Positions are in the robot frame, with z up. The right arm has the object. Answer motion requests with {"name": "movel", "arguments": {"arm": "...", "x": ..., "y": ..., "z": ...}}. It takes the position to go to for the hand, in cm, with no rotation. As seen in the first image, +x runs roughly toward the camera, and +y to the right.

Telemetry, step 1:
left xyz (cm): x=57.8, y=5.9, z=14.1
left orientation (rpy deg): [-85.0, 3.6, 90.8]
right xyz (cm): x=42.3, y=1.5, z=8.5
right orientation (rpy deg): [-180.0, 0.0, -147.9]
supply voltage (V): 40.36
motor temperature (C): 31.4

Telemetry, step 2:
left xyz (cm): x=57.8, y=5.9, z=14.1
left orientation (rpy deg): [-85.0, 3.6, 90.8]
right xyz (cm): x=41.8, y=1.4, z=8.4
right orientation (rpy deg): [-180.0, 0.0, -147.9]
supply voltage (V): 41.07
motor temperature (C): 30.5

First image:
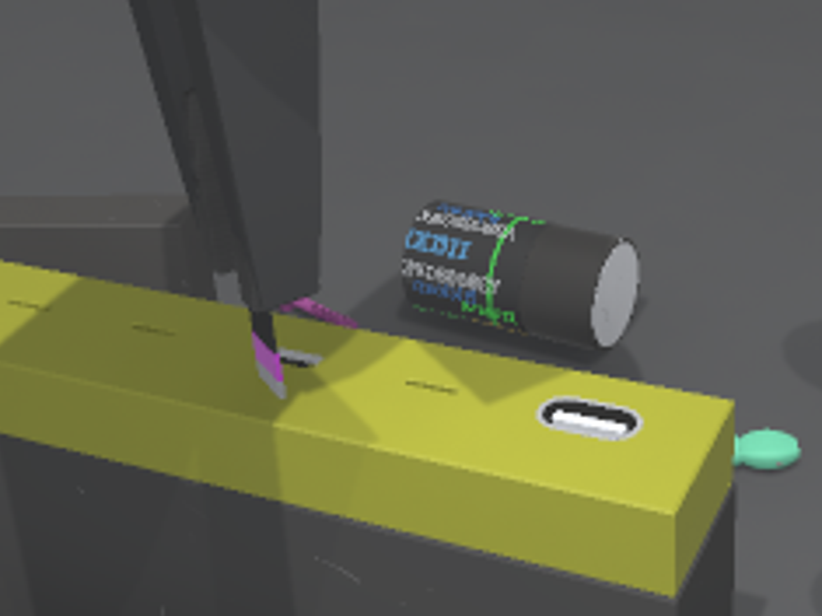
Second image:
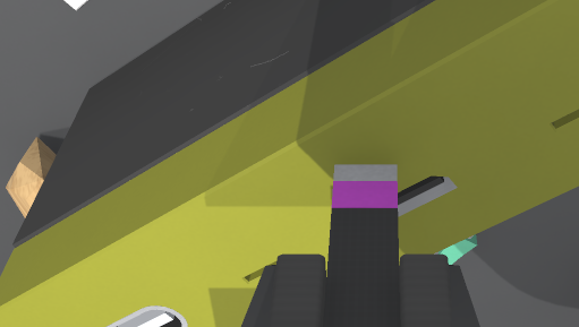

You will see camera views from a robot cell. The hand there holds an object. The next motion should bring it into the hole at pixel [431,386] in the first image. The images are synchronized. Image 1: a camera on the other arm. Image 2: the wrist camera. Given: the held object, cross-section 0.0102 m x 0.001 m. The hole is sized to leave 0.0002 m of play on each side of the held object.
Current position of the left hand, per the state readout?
x=57.8, y=5.9, z=14.1
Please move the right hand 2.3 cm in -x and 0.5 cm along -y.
{"name": "movel", "arguments": {"arm": "right", "x": 39.5, "y": 0.9, "z": 8.4}}
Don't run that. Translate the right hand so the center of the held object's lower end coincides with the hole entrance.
{"name": "movel", "arguments": {"arm": "right", "x": 42.0, "y": 4.5, "z": 8.4}}
